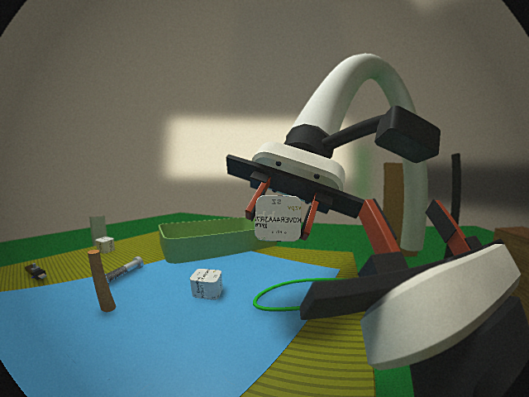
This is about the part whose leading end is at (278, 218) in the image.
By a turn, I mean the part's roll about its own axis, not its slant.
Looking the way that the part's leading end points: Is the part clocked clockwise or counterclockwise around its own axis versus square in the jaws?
Clockwise
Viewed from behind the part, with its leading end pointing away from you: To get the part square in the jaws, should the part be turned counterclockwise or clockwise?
Counterclockwise
